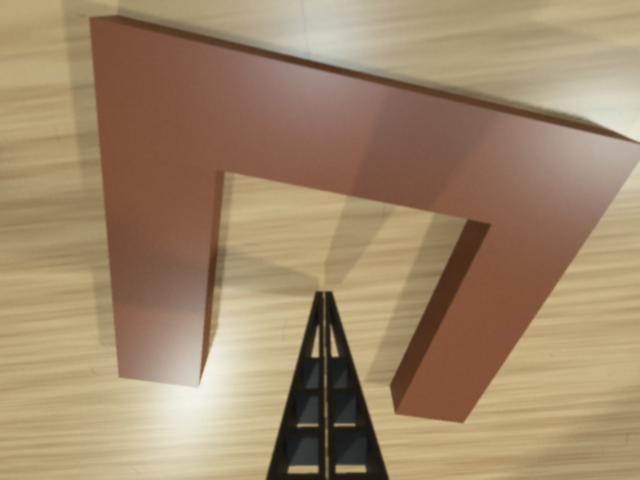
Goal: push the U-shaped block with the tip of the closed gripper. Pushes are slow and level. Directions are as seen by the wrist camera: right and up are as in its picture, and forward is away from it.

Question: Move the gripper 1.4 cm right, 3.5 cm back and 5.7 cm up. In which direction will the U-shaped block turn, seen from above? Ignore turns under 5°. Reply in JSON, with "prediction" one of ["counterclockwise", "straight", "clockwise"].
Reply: {"prediction": "straight"}
